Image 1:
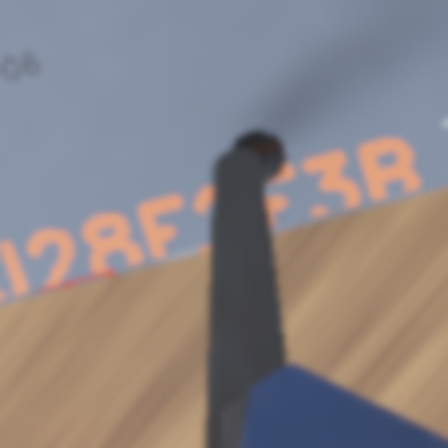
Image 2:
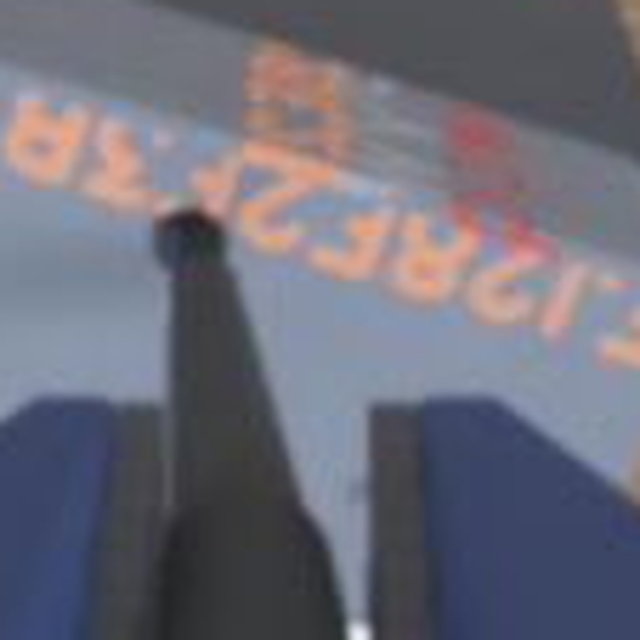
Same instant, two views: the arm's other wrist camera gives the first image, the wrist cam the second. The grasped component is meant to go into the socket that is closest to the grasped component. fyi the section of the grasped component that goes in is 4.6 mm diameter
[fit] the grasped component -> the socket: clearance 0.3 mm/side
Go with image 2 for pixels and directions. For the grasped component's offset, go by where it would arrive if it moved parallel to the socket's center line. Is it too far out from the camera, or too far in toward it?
Too far out from the camera, 1 mm.
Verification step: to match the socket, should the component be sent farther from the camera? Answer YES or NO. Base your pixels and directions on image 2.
NO
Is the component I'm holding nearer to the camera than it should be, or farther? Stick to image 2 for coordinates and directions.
It's farther than it should be.
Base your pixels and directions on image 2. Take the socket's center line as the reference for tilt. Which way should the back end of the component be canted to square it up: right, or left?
It should be canted left.
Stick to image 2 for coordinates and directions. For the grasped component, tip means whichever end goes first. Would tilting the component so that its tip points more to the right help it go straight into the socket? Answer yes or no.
yes
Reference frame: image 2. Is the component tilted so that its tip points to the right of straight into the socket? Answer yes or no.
no
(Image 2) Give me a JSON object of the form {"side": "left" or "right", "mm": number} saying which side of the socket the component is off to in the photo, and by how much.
{"side": "right", "mm": 1}
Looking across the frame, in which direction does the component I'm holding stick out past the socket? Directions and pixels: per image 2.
To the right.
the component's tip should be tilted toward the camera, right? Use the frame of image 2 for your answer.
yes
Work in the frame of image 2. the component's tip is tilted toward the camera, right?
no
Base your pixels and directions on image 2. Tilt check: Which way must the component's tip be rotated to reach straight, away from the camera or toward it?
The tip must be rotated 11° toward the camera.
